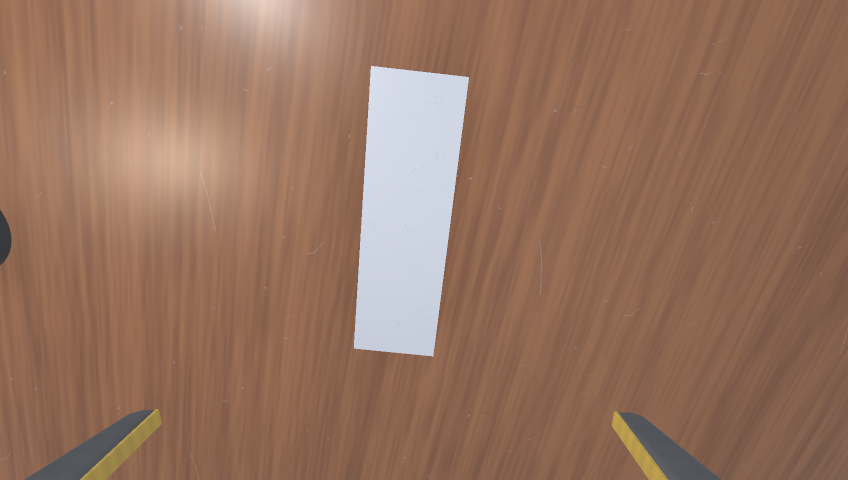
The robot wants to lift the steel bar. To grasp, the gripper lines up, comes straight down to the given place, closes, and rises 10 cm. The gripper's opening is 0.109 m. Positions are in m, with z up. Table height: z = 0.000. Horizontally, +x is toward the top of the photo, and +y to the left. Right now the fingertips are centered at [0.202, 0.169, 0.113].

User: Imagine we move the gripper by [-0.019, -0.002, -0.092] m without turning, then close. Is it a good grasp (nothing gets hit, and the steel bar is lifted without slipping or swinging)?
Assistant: No.

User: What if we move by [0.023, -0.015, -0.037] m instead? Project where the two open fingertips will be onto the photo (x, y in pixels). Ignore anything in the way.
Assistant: [277, 273] and [606, 274]

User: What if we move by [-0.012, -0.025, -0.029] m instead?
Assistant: [309, 380] and [634, 381]
